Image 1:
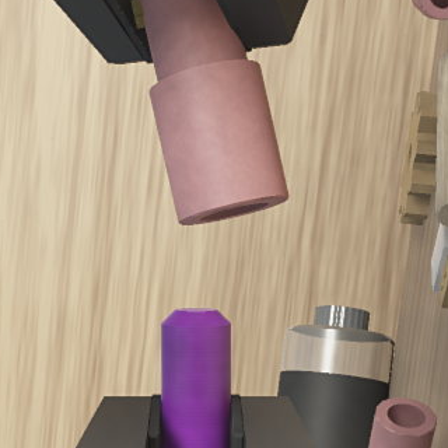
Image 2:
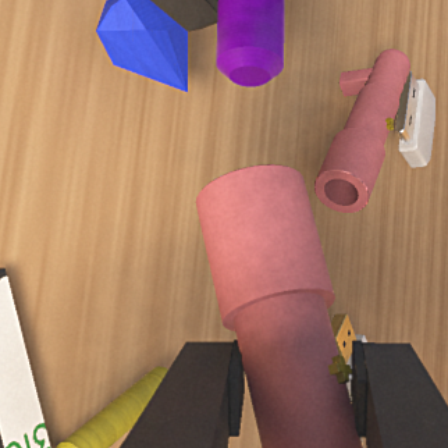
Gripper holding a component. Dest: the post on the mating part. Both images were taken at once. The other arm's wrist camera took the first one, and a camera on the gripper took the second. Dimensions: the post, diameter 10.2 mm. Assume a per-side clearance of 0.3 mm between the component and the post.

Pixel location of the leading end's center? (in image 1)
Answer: [234, 211]

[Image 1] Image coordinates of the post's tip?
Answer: [195, 309]

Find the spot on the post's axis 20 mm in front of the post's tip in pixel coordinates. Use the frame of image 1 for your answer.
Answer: [195, 168]

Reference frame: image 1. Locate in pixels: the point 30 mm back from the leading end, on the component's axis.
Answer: [190, 15]

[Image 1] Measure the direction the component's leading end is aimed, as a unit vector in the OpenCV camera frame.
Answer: [0.22, 0.97, 0.05]

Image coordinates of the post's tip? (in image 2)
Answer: [249, 76]

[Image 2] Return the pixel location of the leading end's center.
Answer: [249, 191]

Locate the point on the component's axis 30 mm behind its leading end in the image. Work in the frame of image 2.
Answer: [294, 373]

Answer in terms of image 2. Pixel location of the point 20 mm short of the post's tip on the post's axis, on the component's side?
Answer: [246, 201]

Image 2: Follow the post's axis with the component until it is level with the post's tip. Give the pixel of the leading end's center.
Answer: [251, 109]

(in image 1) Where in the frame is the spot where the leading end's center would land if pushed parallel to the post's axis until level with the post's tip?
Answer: [233, 305]

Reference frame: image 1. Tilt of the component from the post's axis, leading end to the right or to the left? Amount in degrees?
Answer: right, 12.9°

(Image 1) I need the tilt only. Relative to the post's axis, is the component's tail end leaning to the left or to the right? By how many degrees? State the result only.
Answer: left, 12.9°

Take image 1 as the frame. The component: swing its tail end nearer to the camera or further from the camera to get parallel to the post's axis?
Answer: nearer

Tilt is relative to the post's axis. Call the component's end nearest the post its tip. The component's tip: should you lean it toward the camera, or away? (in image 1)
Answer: away

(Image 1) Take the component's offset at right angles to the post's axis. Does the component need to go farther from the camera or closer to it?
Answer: Closer to the camera, by 9 mm.
